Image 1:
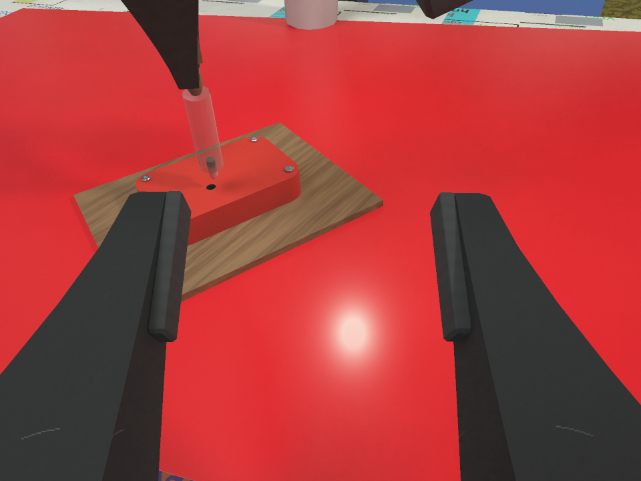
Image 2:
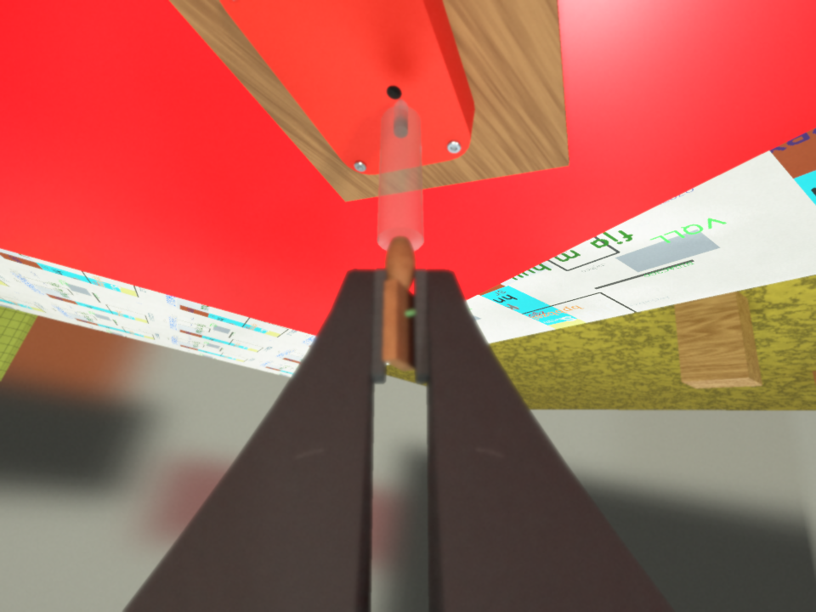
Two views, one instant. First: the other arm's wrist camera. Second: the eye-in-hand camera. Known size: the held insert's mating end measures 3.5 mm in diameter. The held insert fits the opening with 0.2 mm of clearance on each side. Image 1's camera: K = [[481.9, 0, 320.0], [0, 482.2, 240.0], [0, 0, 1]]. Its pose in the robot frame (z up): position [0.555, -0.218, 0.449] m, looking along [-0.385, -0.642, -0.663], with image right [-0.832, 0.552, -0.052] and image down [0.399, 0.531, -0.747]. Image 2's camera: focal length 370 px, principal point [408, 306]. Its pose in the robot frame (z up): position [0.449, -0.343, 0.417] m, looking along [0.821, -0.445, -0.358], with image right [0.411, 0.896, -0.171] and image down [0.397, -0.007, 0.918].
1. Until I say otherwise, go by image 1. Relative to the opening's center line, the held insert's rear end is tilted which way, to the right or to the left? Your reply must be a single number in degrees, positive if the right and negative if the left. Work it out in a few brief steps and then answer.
Tip at [214, 178]
30 mm back along its center line: [201, 119]
If it were straight, that would be at [198, 111]
The difference has a component of 1.2 px to the right
At about 2.73 px/mm, that's 1.2 / 2.73 = 0.4 mm
Its rear end leans asin(0.4 / 30) = 1° that way, so its tip points to the left
Final answer: 1
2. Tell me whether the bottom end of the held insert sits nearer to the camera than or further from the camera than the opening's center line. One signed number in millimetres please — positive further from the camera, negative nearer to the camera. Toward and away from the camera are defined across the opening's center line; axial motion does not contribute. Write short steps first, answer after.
Image 1: tip at [214, 178], opening at [211, 186]
Image 2: tip at [401, 102], opening at [394, 92]
Let g be the gap along the axis, d the offset away from image 1's camera, and s the offset to the right in image 1
s ≈ 2.2 mm
In image 1 it looks 3.3 mm out along the axis: 0.83 g + 0.55 d = 3.3
In image 2 it looks 2.2 mm across the axis (right is positive): -0.92 d - 0.39 s = 2.2
Solving: g = 6.2 mm, d = -3.3 mm
Final answer: -3.3
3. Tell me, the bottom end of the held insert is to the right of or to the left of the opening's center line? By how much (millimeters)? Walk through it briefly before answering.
Tip at [214, 178], opening at [211, 186]
Gap along the axis ≈ 6.1 mm
Pushed straight in, it lands at [217, 190]
Its miss has a component of 5.2 px to the right
Scale that way ≈ 2.38 px/mm
Offset = 5.2 / 2.38 = 2.2 mm
Final answer: right, 2.2 mm
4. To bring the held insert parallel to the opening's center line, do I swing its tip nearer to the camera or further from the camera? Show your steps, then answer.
If it were straight, the held insert would be seen about 57° from end-on
It's seen about 47° from end-on
Its rear end leans 57 - 47 = 10° nearer to the camera, so its tip points further from the camera
Final answer: nearer
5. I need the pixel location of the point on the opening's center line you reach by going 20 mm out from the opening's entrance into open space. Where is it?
[200, 146]
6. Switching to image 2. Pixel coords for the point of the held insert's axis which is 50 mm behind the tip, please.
[400, 279]
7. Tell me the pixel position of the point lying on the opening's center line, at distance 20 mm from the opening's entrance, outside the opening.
[379, 151]
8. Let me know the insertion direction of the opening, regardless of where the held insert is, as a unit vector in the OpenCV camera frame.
[0.17, -0.92, 0.36]
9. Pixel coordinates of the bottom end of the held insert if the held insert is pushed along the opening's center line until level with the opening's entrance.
[405, 84]
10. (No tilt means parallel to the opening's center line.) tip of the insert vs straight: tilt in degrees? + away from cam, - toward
+5°
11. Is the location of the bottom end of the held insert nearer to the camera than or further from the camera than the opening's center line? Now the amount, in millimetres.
nearer, 3.3 mm
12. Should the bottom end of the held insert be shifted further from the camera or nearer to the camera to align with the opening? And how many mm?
further, 3.3 mm
